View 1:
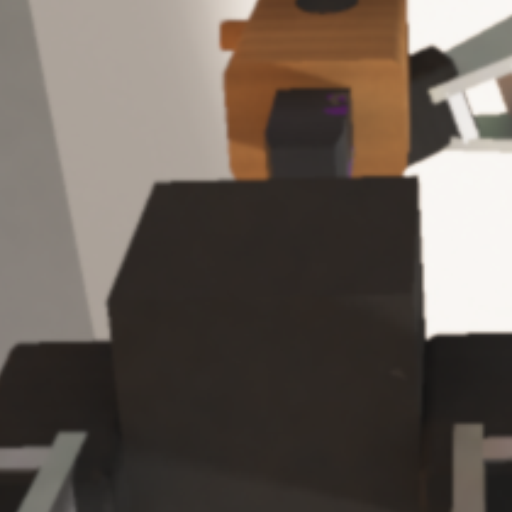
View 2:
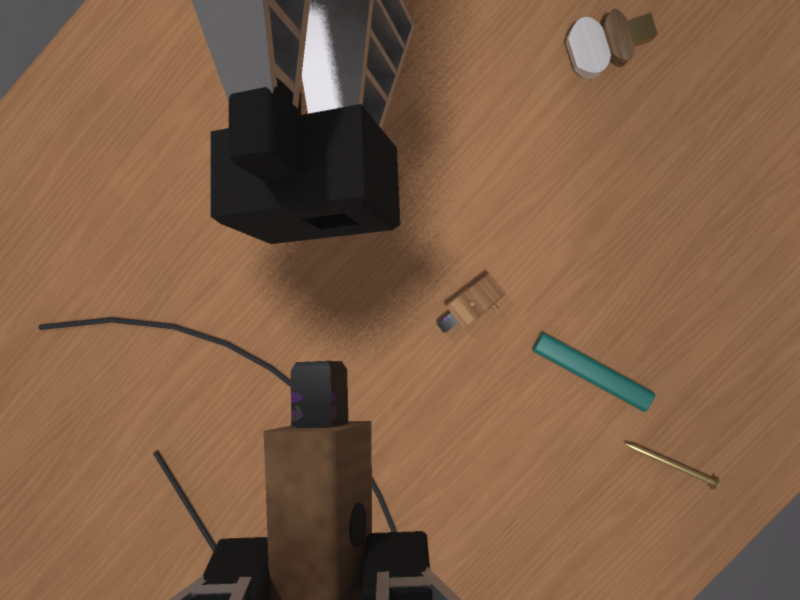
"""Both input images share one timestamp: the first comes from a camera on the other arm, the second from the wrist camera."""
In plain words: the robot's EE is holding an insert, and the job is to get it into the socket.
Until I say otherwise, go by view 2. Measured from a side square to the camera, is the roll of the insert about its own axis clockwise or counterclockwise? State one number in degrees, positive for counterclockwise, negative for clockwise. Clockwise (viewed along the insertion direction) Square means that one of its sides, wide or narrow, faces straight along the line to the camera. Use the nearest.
+25
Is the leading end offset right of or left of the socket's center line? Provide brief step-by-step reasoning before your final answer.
Leading end at x=319, y=361, socket at x=331, y=221
Gap along the axis ≈ 23.4 mm
Pushed straight in, it lands at x=316, y=229
Its miss has a component of 15.5 px left
Scale that way ≈ 5.78 px/mm
Offset = 15.5 / 5.78 = 2.7 mm
Answer: Left
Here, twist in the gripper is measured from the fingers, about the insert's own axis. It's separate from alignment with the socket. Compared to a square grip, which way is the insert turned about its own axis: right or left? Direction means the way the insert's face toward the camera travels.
Left
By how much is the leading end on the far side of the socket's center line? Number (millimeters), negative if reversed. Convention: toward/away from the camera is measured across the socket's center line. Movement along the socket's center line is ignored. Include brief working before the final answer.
View 2: leading end at x=319, y=361, socket at x=331, y=221
View 1: leading end at x=304, y=176, socket at x=319, y=276
Let g be the gap along the axis, d the offset away from view 2's camera, and s the offset to the right in view 2
s ≈ -2.7 mm
In view 2 it looks 24.0 mm out along the axis: 0.97 g + 0.26 d = 24.0
In view 1 it looks -2.9 mm across the axis (right is positive): -0.82 d - 0.58 s = -2.9
Solving: g = 23.3 mm, d = 5.4 mm
Answer: +5.4
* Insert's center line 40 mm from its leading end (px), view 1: x=339, y=9
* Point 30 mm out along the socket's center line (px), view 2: x=336, y=400
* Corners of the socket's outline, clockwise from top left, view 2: x=300, y=218, x=343, y=213, x=360, y=224, x=320, y=229
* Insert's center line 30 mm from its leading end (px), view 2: x=322, y=541
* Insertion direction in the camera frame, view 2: [-0.04, -0.99, 0.13]
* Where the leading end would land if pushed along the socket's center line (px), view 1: x=272, y=331
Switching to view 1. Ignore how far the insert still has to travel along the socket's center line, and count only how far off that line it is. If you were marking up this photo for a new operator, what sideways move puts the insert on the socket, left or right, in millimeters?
Right, 2.8 mm
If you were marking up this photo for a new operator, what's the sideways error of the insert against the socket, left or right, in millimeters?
Left, 2.8 mm
